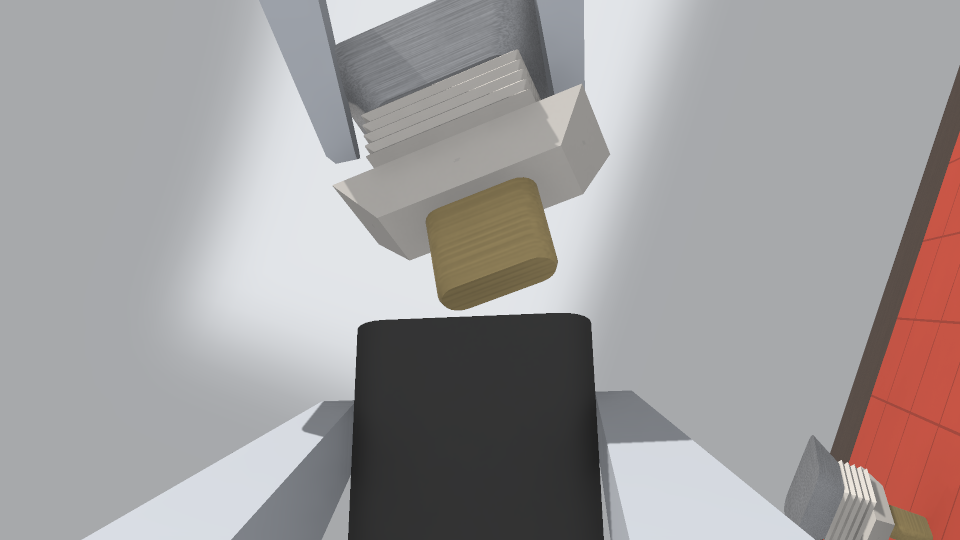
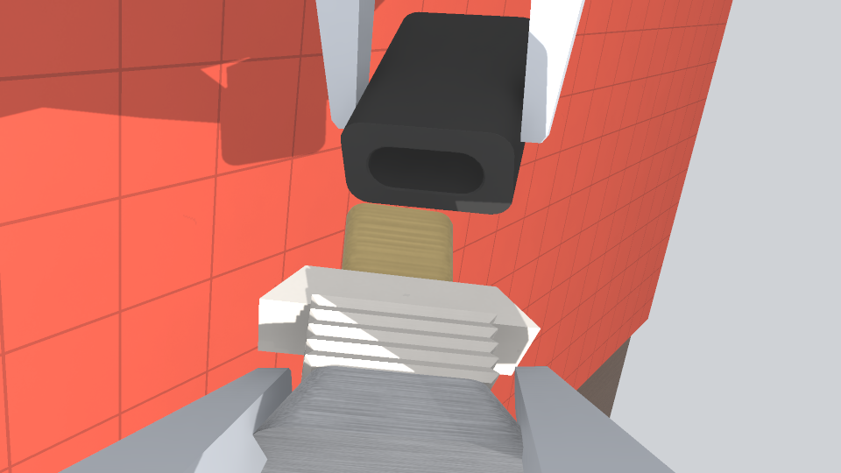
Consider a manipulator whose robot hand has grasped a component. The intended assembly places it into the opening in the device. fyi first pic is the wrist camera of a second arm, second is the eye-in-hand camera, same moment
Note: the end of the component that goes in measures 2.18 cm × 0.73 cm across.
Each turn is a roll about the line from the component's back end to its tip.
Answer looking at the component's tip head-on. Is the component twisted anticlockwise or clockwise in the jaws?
Anticlockwise

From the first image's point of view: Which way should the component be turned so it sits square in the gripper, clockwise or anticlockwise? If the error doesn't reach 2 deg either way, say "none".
Clockwise
